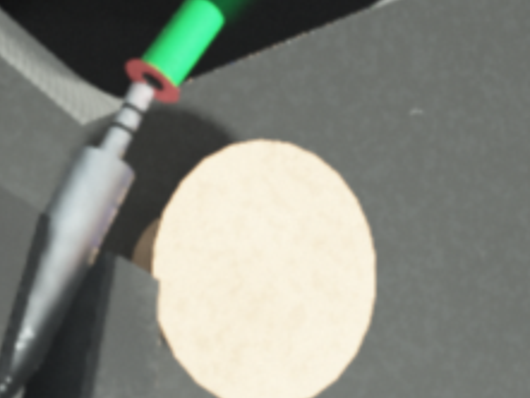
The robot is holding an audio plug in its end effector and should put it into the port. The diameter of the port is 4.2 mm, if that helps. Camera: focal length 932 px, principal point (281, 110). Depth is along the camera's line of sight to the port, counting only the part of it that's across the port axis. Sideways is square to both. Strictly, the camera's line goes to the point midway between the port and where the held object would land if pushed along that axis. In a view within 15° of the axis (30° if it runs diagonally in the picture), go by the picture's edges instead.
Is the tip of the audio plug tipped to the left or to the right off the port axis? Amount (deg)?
left, 9°
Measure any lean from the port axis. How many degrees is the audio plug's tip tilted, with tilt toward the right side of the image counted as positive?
-9°
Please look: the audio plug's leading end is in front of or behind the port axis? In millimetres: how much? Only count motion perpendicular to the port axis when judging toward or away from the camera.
behind, 2.6 mm
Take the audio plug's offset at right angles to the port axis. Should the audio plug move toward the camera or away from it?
toward
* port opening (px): (152, 81)
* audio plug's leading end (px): (144, 86)
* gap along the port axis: 0.3 mm
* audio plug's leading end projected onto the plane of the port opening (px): (145, 85)
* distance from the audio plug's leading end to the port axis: 2.7 mm
